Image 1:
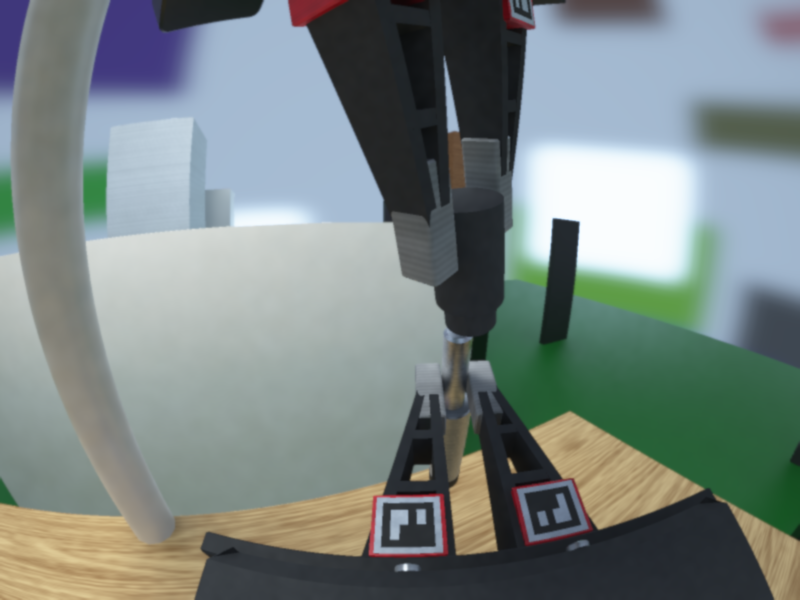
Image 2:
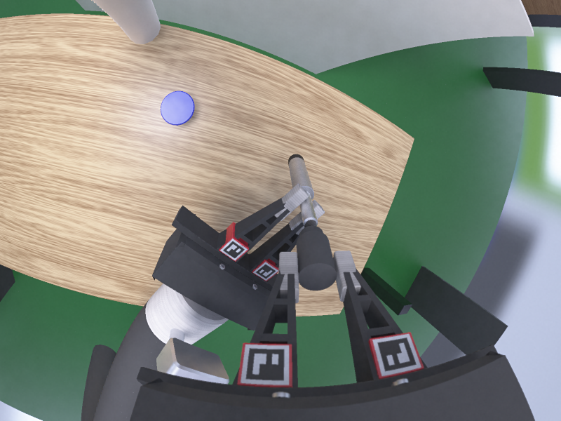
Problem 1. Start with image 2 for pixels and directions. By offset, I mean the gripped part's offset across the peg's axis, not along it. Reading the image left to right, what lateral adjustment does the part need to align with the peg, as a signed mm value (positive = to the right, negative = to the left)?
+1.2 mm
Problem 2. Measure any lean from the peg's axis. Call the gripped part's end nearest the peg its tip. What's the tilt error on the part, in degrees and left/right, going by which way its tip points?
2° right
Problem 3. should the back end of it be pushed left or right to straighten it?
right
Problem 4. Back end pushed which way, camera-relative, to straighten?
Away from the camera.
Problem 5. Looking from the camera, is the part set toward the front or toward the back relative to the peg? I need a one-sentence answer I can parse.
It is set toward the back.
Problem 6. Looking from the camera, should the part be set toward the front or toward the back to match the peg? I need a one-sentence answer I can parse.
It should be set toward the front.
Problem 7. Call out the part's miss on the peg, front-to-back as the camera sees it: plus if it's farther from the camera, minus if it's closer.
+4.2 mm
